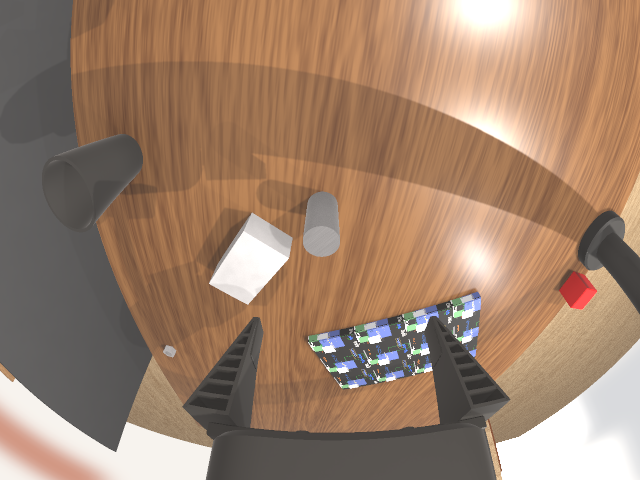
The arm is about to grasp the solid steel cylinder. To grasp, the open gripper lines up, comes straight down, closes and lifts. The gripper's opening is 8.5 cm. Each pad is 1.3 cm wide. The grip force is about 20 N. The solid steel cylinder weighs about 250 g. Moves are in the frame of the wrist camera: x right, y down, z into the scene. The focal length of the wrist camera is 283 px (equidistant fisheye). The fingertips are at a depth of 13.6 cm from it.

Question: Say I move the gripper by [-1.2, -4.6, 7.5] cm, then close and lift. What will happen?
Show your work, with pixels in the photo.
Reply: Open fingertips: [265, 236] and [377, 236]
Their height above the table: 4.8 cm
Way in: clear.
The fingers overlap it by 0.9 cm from their tips.
Width at the pads: 2.6 cm
Once gripped, the pads press on it head-on.
Weight: about 250 g
Center of mass: [322, 221], 0.1 cm horizontally from the middle of where it's gripped
The pads can hold that.
Answer: It's held firmly, and lifts cleanly.

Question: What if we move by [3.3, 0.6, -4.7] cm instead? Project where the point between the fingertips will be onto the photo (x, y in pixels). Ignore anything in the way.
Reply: [445, 373]

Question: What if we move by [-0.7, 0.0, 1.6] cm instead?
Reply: [330, 318]

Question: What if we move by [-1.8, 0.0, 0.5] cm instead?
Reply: [310, 324]

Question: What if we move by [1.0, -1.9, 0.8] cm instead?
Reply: [364, 287]
